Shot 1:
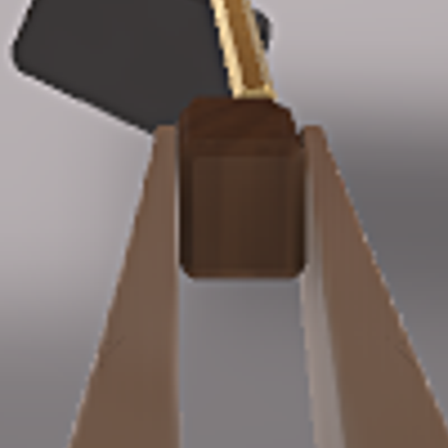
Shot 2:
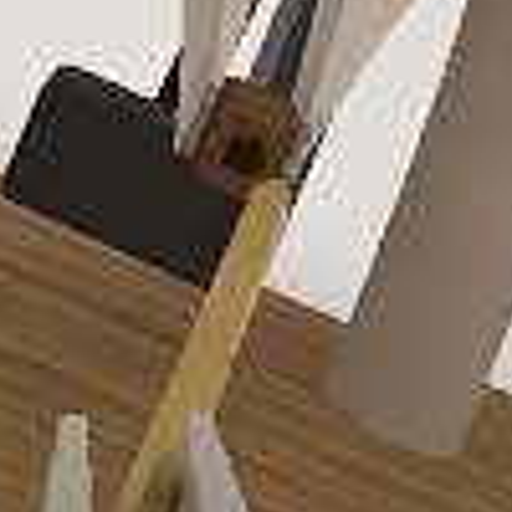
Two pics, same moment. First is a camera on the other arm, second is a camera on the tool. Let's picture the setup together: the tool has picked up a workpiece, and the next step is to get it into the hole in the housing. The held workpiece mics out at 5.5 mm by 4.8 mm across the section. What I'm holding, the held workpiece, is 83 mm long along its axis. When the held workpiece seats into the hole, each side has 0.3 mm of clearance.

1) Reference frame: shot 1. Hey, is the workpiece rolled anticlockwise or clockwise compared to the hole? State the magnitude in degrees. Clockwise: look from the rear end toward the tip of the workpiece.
21° anticlockwise
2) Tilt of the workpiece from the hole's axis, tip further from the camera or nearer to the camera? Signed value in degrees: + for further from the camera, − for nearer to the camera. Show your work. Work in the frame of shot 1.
Tip at (256, 102)
20 mm back along its center line: (238, 30)
If it were straight, that would be at (249, 68)
The difference has a component of 40.2 px nearer to the camera
At about 7.03 px/mm, that's 40.2 / 7.03 = 5.7 mm
Its rear end leans asin(5.7 / 20) = 17° that way, so its tip points further from the camera
Answer: +17
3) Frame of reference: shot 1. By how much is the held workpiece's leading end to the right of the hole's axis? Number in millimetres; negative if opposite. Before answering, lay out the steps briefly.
Tip at (256, 102), hole at (233, 145)
Gap along the axis ≈ 21.1 mm
Pushed straight in, it lands at (266, 147)
Its miss has a component of 32.7 px to the right
Scale that way ≈ 8.45 px/mm
Offset = 32.7 / 8.45 = 3.9 mm
Answer: +3.9
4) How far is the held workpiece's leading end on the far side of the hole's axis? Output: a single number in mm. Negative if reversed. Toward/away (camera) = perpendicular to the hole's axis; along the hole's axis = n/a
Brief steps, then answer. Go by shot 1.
Tip at (256, 102), hole at (233, 145)
Gap along the axis ≈ 21.1 mm
Pushed straight in, it lands at (266, 147)
Its miss has a component of 8.1 px further from the camera
Scale that way ≈ 8.66 px/mm
Offset = 8.1 / 8.66 = 0.9 mm
Answer: +0.9
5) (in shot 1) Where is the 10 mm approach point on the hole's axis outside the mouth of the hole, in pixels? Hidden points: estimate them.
(229, 123)
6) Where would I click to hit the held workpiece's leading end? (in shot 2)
(272, 197)
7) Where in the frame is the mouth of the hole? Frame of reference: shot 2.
(244, 157)
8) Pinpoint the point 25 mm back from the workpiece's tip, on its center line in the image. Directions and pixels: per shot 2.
(236, 286)
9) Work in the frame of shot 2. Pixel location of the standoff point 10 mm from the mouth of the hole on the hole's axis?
(244, 170)
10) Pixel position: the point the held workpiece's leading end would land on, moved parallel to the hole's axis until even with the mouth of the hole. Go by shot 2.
(270, 167)
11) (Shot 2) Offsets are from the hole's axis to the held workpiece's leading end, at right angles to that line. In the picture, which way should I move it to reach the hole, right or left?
left
